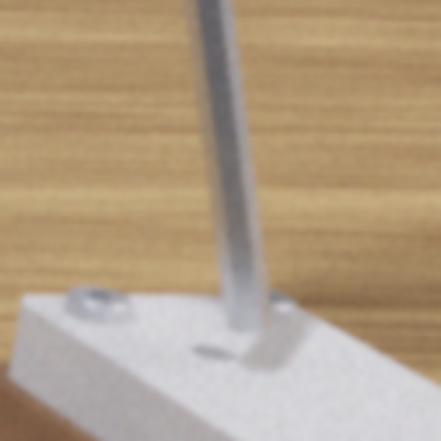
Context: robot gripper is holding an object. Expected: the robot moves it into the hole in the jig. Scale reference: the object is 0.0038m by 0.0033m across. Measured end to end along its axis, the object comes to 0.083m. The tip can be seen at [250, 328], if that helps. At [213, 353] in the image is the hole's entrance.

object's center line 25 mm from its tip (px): [211, 36]
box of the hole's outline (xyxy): [188, 344, 238, 361]
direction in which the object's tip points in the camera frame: [0.14, 0.96, 0.26]
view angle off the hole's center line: 74°
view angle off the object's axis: 72°
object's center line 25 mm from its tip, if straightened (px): [305, 36]
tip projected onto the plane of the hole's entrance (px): [242, 370]
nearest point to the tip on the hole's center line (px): [221, 312]
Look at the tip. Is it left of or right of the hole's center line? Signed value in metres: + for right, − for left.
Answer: 0.003
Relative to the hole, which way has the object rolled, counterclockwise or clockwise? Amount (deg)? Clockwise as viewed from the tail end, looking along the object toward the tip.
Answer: Unclear from this view: somewhere between 24° clockwise and 12° counterclockwise. A closer look or another angle would help.
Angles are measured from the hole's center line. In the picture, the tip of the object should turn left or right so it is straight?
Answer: left
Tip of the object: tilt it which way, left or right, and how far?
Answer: 17° to the left
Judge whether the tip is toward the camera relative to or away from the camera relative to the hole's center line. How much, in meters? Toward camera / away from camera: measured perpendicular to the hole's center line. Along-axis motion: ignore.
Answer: toward, 0.004 m
